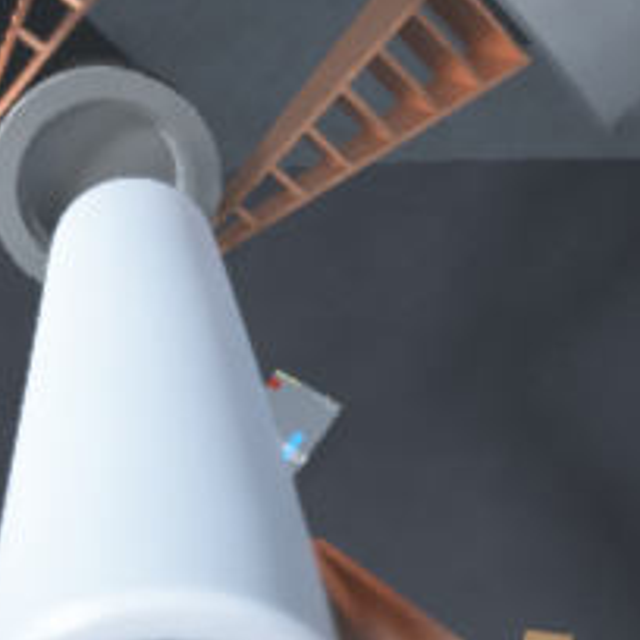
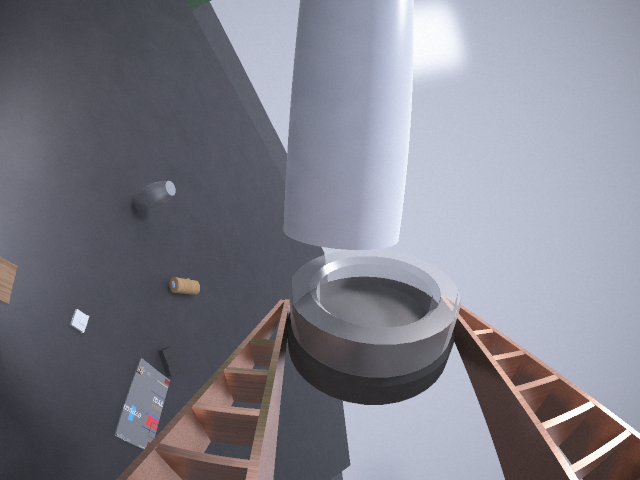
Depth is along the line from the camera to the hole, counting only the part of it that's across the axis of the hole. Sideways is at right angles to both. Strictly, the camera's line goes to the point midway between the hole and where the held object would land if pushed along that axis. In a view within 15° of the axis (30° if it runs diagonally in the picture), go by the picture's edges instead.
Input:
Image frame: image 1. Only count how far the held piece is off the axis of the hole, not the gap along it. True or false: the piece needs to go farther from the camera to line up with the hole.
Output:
False

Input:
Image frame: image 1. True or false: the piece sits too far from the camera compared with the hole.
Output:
True

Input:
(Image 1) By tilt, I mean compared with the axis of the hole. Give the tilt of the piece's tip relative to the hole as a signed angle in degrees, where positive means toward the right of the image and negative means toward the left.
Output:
+8°

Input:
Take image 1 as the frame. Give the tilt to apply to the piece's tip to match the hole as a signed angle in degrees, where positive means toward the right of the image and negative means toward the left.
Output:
-8°

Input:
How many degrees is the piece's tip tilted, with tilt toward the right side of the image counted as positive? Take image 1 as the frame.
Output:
8°
